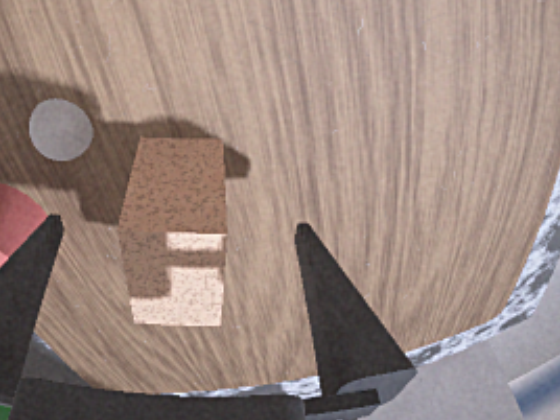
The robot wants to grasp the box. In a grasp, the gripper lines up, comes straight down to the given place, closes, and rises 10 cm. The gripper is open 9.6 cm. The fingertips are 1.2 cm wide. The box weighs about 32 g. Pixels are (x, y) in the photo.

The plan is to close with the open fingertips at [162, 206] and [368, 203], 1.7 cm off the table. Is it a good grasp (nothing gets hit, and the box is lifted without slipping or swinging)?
No
